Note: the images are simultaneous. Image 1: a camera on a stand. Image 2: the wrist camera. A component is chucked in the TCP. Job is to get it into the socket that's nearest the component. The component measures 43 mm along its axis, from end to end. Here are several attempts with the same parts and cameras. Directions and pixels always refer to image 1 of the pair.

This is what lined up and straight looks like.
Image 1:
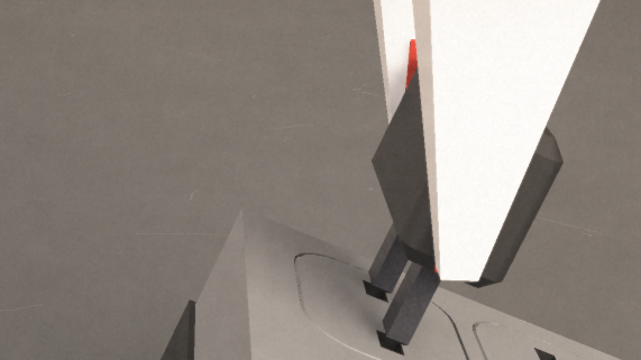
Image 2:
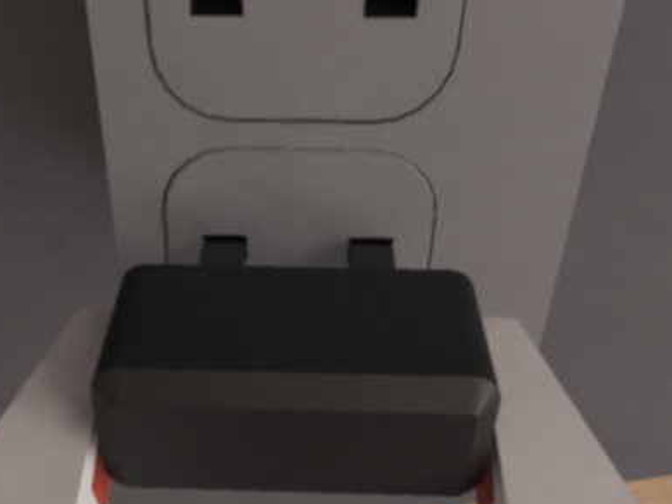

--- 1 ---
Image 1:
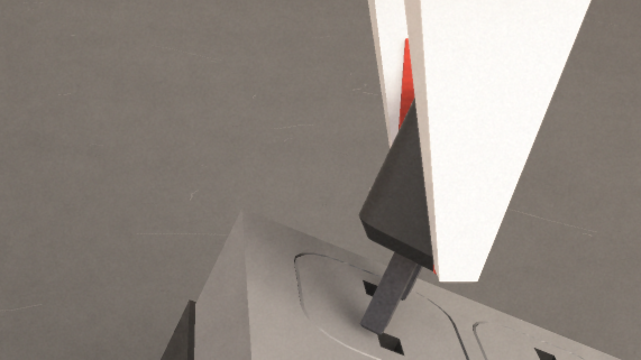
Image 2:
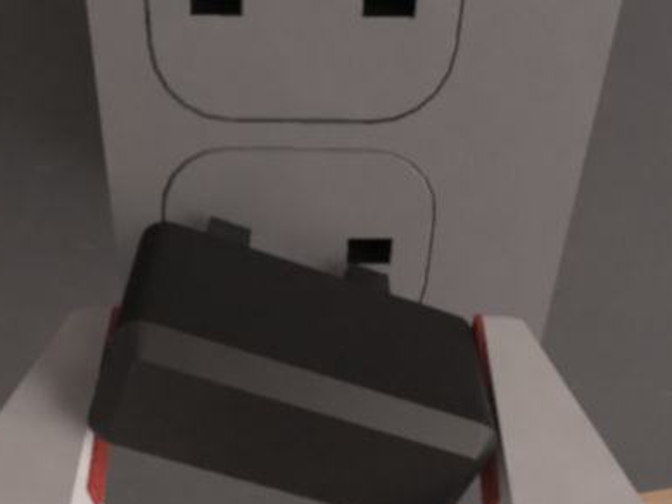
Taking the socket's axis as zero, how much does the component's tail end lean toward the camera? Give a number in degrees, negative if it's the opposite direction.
0
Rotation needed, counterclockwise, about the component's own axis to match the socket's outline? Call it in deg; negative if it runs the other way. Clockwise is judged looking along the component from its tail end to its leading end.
20
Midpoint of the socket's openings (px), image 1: x=382, y=315
